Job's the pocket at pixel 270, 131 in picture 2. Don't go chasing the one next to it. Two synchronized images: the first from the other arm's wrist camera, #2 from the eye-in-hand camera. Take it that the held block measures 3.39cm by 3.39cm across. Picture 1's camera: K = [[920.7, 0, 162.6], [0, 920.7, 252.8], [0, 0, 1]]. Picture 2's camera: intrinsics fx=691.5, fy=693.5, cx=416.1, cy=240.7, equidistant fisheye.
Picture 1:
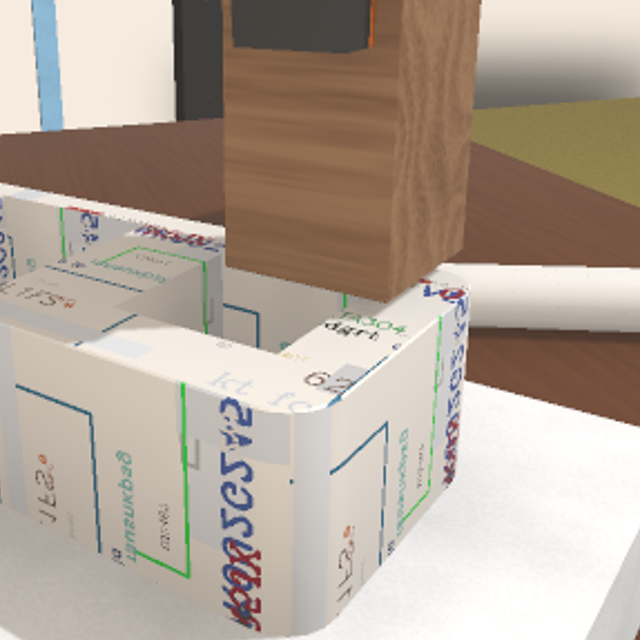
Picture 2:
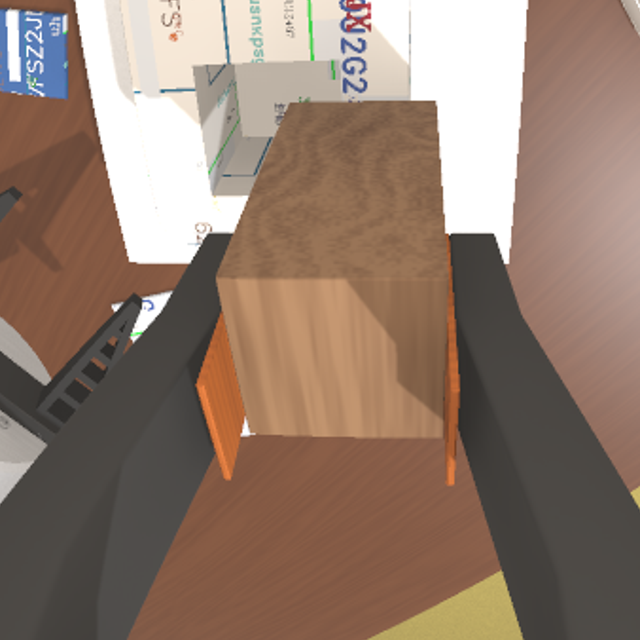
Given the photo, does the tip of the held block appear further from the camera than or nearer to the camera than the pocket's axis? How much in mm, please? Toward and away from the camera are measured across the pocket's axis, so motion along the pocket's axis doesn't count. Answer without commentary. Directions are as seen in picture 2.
0.7 mm further
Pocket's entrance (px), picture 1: [245, 297]
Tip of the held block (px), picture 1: [345, 258]
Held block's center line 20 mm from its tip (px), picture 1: [348, 159]
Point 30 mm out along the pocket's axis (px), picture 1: [244, 137]
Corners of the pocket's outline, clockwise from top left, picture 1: [111, 307], [222, 253], [376, 287], [276, 354]
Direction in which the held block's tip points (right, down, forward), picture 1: [0.03, 0.94, 0.33]
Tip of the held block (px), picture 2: [365, 166]
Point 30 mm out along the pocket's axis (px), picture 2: [244, 191]
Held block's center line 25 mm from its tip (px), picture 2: [357, 220]
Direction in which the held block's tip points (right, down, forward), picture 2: [0.00, -0.54, 0.84]
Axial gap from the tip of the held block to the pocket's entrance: 2.5 mm
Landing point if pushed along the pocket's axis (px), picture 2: [365, 162]
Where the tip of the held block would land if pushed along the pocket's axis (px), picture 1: [345, 270]

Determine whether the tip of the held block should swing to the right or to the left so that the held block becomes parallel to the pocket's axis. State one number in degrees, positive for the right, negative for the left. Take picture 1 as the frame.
0
